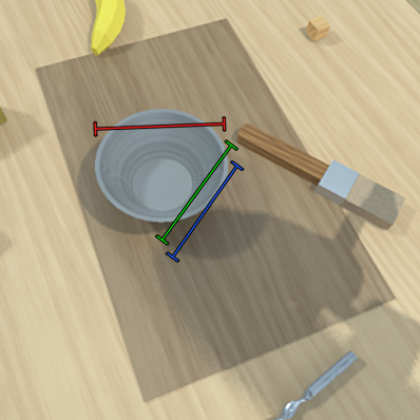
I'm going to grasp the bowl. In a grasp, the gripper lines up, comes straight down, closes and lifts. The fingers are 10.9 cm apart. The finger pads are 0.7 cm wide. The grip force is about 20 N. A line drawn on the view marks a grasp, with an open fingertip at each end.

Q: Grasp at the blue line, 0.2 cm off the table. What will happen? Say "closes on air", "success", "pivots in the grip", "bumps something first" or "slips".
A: slips
